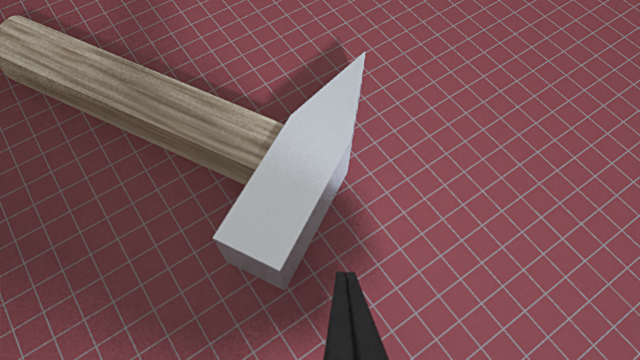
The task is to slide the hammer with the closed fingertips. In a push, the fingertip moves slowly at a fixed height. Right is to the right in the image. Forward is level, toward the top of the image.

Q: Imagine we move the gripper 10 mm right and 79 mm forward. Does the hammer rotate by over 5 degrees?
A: No

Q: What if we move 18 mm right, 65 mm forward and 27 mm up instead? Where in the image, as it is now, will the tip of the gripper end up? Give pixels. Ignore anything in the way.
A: [392, 99]

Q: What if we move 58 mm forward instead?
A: [341, 151]
